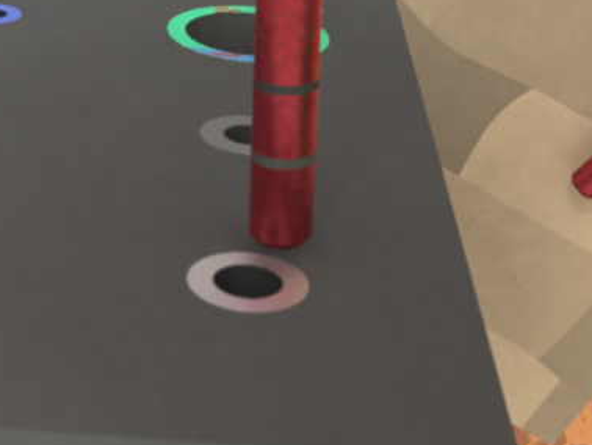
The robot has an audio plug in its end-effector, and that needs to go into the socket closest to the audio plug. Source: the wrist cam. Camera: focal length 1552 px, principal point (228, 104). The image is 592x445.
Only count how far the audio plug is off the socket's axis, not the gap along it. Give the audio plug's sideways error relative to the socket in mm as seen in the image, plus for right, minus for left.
+2.7 mm
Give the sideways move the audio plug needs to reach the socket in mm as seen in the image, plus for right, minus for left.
-2.7 mm
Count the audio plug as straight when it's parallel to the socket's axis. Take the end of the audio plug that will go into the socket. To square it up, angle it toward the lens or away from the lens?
Away from the lens
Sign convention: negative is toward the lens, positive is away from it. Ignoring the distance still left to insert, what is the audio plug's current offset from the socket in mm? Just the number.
8.6
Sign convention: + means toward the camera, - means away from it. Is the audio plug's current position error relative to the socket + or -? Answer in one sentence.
The error is -.
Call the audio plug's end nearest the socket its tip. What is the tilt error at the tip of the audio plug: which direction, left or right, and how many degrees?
Right, 3.2°
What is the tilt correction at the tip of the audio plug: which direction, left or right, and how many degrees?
Left, 3.2°
